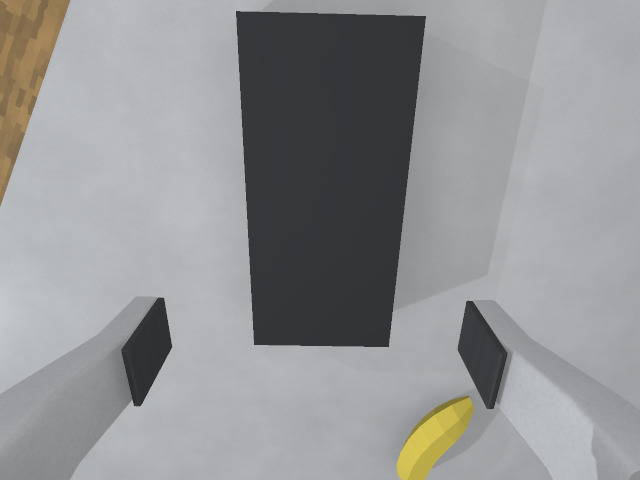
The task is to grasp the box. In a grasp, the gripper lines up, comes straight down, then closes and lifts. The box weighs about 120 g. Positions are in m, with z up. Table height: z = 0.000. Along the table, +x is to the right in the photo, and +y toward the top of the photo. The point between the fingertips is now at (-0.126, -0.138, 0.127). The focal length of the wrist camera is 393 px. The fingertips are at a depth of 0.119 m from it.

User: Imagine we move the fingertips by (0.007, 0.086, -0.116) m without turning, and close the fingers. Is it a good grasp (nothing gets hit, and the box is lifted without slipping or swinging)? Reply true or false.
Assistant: true

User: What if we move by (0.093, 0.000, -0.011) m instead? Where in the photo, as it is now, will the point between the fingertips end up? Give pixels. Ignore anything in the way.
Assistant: (598, 304)

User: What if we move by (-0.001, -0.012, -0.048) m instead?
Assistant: (315, 279)

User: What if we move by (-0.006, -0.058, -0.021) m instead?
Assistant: (302, 411)

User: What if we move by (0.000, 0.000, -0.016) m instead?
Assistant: (315, 296)

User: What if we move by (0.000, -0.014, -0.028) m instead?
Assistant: (316, 310)

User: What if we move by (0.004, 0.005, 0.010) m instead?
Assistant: (330, 328)

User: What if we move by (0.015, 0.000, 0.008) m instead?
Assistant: (367, 340)
